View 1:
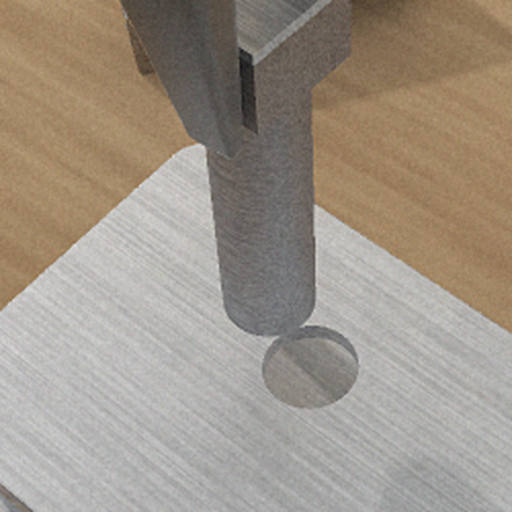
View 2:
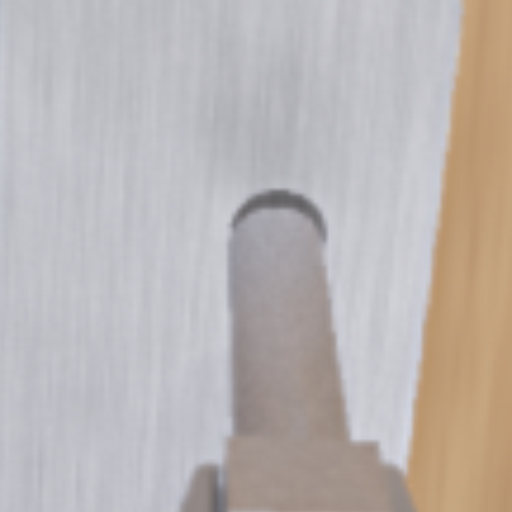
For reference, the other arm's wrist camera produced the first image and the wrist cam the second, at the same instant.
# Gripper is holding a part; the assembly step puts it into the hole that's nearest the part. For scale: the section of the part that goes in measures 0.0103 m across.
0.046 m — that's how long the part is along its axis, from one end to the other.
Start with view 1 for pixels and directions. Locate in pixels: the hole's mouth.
[310, 366]

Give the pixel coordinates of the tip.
[269, 297]

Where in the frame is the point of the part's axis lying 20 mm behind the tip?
[261, 182]

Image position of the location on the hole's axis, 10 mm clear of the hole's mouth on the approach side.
[304, 320]

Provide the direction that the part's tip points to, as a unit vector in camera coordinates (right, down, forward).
[0.02, 0.52, 0.85]

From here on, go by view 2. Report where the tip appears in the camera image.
[275, 249]

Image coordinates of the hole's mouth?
[278, 233]

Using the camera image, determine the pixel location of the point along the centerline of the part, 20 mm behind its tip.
[285, 368]

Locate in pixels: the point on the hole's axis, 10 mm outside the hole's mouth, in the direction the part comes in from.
[278, 280]

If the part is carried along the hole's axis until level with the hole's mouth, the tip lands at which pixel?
[275, 199]

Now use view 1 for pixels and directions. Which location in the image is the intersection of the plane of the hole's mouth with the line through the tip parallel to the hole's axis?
[278, 350]

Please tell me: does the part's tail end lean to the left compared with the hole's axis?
no

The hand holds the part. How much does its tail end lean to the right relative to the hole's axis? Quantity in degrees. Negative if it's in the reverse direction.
3

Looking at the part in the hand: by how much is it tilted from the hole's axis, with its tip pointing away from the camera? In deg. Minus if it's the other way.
-1

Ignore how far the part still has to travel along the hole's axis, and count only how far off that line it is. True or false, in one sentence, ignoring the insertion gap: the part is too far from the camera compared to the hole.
True, it is too far from the camera.
